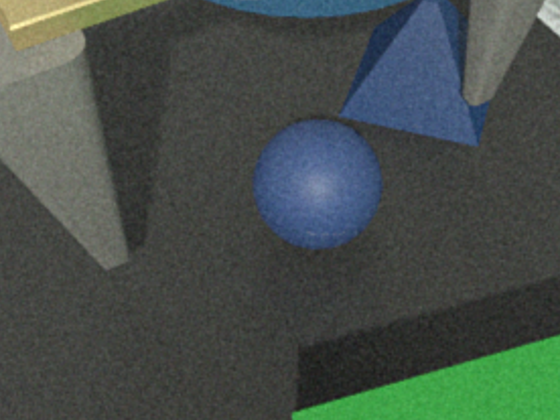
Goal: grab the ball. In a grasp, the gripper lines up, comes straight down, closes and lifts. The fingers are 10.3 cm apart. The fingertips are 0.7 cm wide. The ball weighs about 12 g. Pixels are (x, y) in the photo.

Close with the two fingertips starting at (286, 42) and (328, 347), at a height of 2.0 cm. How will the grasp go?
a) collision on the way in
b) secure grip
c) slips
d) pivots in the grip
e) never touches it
b
